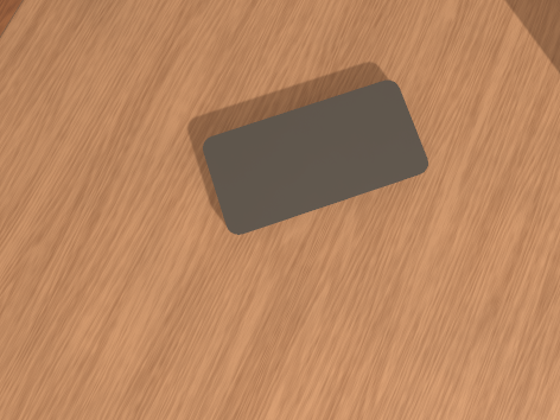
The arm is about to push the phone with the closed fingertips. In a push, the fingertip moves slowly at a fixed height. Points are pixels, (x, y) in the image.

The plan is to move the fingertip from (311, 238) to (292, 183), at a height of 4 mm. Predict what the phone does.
It slides, and turns clockwise by about 15° (seen from above).

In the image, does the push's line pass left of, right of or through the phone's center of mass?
Left of it

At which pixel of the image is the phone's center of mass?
(314, 155)

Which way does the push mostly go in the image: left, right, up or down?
up
